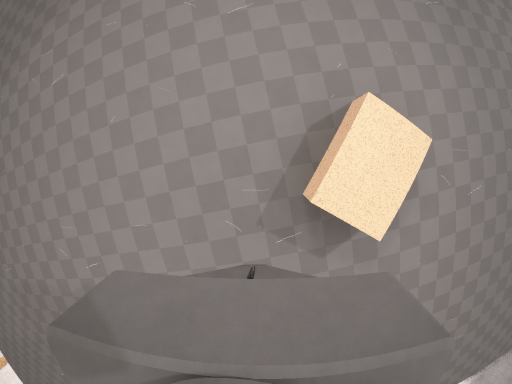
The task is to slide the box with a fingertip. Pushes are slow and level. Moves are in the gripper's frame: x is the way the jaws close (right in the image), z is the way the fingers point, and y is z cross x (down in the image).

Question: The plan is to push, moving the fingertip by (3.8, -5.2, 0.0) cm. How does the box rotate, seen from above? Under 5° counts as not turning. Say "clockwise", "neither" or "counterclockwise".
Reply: clockwise

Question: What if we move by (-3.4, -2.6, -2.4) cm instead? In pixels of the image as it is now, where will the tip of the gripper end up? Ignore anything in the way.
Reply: (183, 239)

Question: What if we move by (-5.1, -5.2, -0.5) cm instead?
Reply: (162, 182)
